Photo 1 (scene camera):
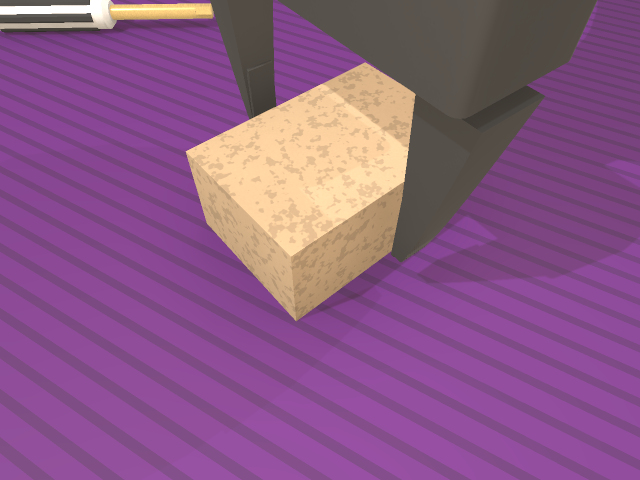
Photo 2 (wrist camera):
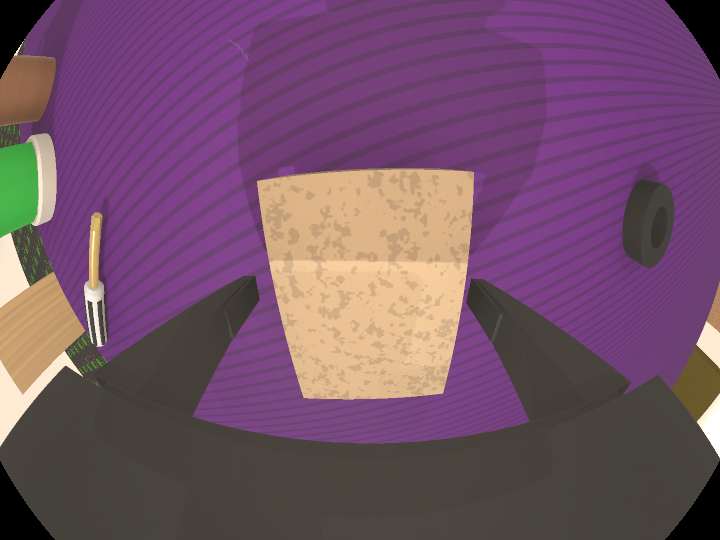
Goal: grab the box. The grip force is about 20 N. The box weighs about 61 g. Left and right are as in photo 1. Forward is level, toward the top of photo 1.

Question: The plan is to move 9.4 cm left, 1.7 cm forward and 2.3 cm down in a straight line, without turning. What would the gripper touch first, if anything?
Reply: The box
